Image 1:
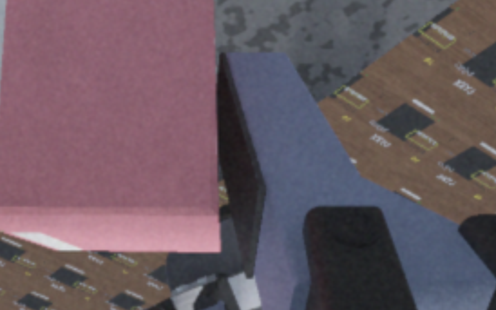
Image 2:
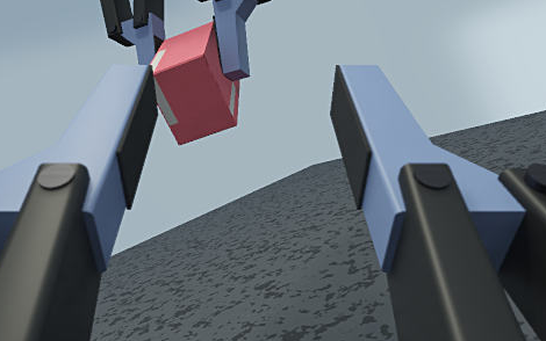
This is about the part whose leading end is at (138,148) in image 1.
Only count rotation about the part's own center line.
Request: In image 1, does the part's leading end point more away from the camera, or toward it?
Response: Away
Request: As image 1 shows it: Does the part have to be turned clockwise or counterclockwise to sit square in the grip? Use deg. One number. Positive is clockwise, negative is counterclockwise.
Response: -1
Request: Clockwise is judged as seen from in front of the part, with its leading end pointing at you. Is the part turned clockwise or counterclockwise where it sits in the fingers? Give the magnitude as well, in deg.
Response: 1° counterclockwise
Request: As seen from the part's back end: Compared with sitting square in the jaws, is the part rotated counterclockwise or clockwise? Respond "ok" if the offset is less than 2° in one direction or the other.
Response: ok
